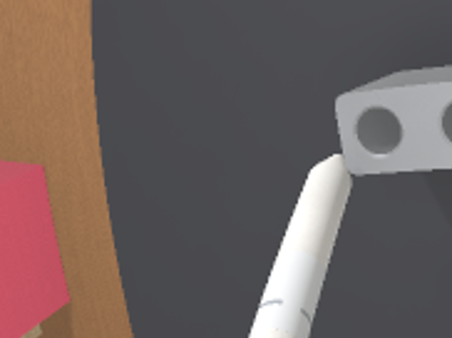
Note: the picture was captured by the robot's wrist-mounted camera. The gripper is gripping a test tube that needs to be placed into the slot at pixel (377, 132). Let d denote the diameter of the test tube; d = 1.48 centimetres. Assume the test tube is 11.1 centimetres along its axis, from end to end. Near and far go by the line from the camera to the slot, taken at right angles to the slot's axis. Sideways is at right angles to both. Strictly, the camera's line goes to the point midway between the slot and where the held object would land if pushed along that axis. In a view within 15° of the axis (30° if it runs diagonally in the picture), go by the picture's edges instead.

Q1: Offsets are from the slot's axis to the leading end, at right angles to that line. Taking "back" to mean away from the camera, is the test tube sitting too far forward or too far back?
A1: too far back

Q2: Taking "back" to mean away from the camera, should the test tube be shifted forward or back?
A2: forward

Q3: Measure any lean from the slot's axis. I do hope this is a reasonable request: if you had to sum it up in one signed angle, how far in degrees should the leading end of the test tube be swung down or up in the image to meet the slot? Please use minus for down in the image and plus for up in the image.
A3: -21.5°

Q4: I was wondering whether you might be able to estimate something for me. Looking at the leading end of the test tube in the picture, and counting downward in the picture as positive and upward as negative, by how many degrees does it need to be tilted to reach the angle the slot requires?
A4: +21.5°
